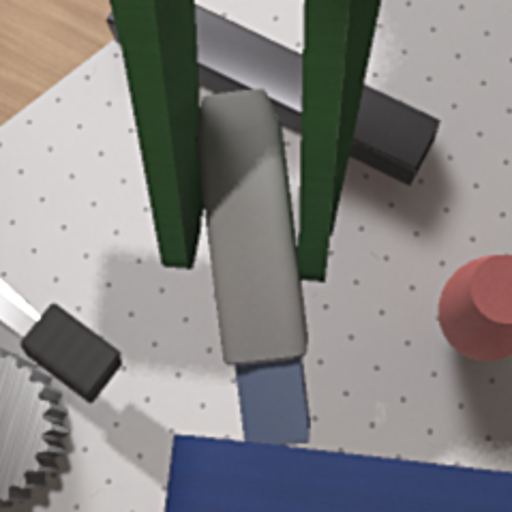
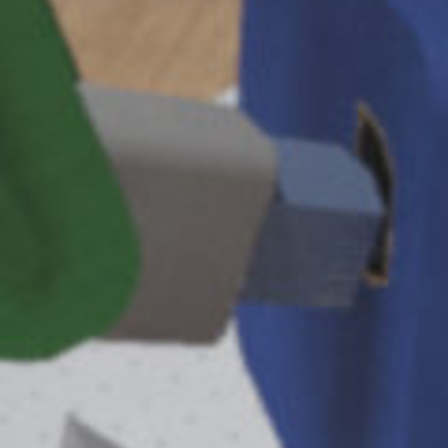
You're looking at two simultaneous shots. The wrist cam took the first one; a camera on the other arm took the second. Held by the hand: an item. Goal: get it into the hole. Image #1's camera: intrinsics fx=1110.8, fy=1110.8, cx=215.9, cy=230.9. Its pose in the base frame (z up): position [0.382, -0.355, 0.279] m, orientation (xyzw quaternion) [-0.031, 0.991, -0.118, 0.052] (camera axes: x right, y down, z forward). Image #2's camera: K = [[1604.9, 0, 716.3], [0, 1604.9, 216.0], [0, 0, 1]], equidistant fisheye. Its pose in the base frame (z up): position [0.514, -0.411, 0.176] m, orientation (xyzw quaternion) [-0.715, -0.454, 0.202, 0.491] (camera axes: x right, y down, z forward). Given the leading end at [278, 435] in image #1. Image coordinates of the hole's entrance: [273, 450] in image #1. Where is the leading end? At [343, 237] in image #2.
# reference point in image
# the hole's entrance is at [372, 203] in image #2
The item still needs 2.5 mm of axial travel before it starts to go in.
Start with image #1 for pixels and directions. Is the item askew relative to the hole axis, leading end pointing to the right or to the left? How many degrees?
Right, 13 deg
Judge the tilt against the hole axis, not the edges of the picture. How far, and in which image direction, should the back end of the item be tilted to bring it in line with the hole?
13° to the right
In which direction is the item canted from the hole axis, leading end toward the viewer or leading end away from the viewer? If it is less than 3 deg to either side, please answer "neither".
Away
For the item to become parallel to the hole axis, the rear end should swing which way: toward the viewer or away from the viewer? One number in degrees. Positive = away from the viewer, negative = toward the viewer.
17
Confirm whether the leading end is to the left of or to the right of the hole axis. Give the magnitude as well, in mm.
Right, 0.5 mm
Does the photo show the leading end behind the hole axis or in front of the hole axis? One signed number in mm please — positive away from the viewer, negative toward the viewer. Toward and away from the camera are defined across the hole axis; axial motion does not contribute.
3.4
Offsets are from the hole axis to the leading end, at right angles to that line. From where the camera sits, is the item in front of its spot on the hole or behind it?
behind
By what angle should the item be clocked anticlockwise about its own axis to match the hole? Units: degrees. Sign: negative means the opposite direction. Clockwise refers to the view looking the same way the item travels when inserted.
0
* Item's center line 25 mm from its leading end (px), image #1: [258, 274]
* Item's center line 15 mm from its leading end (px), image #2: [204, 224]
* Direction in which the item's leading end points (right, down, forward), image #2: [0.67, 0.08, 0.74]
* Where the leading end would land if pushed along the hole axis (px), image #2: [369, 234]
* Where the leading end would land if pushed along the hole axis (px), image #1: [276, 451]
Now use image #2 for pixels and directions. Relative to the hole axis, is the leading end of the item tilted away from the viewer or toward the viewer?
Away
